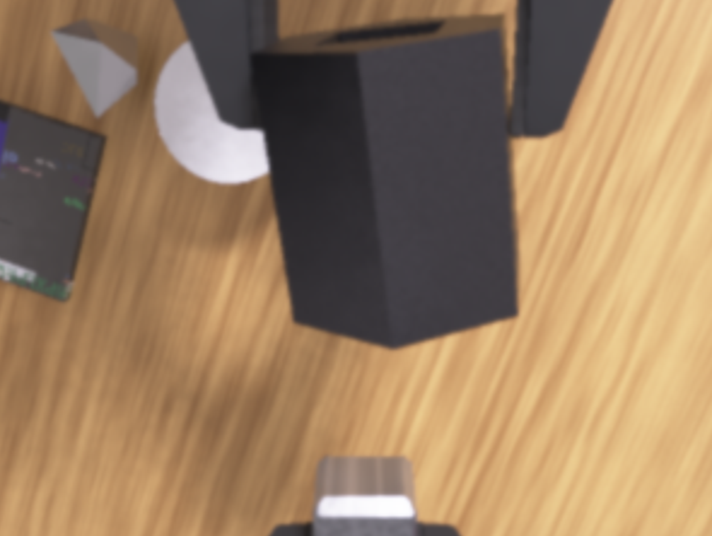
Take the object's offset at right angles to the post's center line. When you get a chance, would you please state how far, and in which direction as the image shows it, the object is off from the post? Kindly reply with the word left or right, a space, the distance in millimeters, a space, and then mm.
right 5.6 mm

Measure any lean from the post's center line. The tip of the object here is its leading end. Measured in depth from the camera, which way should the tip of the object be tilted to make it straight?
Toward the camera

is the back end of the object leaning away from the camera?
no

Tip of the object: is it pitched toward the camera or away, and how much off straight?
Away, 3°

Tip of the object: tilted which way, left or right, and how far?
7° to the right

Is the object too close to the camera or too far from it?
Too far

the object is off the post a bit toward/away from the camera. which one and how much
away, 4.2 mm

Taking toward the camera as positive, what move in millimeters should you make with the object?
4.2 mm

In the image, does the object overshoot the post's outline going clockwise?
Yes.

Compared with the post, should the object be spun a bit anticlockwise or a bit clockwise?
anticlockwise
